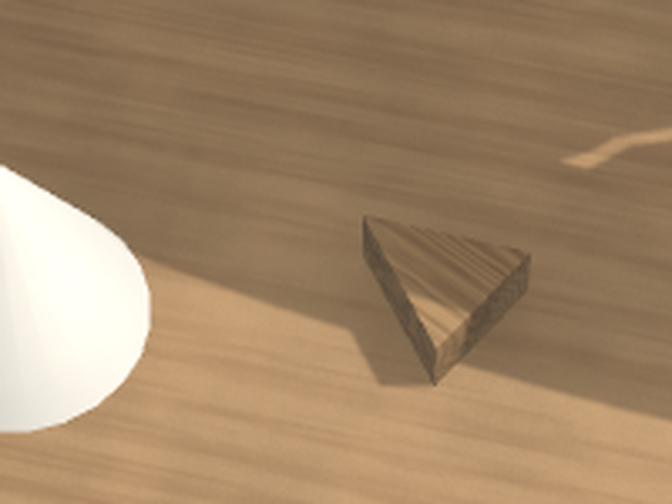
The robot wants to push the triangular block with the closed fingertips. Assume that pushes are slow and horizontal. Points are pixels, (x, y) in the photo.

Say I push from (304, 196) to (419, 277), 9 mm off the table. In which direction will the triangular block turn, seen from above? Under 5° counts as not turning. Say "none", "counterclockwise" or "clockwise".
none
